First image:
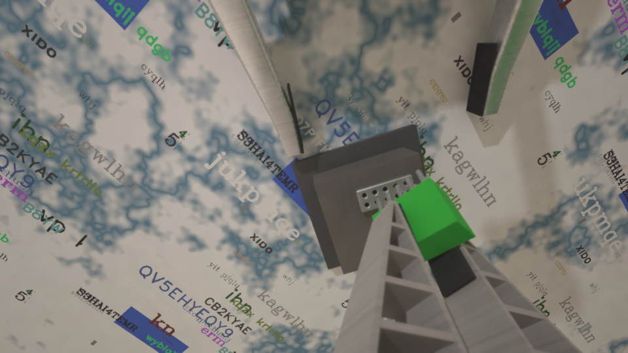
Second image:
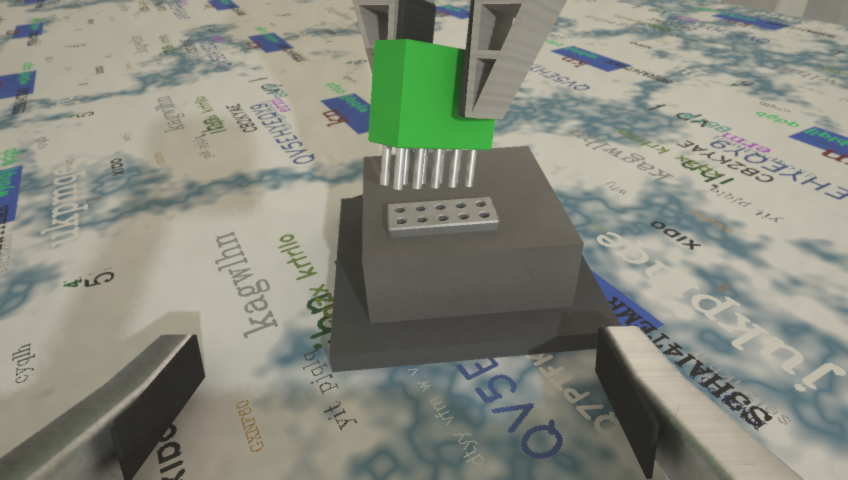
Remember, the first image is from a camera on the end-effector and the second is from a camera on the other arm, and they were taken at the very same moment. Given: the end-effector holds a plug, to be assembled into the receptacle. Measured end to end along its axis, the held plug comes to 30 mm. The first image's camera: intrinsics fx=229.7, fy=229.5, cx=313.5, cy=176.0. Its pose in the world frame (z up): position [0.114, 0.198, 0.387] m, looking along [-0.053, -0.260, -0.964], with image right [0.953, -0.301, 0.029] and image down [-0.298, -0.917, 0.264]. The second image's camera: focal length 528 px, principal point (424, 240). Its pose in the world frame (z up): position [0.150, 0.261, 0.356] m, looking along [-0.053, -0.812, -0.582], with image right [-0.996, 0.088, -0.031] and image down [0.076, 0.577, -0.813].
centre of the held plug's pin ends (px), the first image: (400, 189)
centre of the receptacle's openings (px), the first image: (386, 194)
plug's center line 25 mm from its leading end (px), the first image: (422, 237)
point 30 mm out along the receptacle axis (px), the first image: (415, 223)
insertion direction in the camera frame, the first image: [-0.03, -0.26, 0.96]
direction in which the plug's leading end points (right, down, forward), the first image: [0.02, -0.60, 0.80]
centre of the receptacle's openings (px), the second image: (441, 211)
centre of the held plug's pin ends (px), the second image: (427, 185)
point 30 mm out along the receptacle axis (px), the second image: (439, 93)
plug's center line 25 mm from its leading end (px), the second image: (439, 70)
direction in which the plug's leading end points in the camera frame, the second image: [-0.09, 0.96, 0.26]
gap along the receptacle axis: 11 mm
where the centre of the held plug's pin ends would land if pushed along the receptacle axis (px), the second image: (429, 224)
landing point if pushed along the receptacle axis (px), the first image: (391, 182)
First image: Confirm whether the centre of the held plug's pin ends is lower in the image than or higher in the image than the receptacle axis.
higher
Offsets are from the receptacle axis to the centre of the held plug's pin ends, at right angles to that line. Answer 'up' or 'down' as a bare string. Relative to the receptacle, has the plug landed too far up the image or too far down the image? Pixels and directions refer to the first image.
up
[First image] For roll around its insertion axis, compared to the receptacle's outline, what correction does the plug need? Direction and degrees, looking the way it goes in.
Clockwise 32°
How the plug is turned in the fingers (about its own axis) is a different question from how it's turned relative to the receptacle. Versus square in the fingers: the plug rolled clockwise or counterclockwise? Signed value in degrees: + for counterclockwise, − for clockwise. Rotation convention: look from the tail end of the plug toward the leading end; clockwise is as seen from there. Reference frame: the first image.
-19
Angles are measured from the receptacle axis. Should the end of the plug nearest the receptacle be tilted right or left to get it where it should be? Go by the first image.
left
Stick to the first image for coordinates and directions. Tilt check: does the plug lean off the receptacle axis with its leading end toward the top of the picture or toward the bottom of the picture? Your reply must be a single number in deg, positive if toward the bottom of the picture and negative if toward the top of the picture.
-21
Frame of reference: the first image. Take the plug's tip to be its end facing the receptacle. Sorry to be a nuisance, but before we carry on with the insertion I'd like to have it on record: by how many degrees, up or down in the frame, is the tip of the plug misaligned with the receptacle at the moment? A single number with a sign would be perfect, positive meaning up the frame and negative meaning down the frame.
+21°
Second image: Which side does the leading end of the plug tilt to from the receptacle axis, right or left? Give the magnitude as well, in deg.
left, 7 deg
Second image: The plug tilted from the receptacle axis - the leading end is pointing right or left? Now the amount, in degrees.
left, 7 deg
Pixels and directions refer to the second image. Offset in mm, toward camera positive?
5 mm
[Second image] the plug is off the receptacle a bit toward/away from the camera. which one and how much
toward, 5 mm
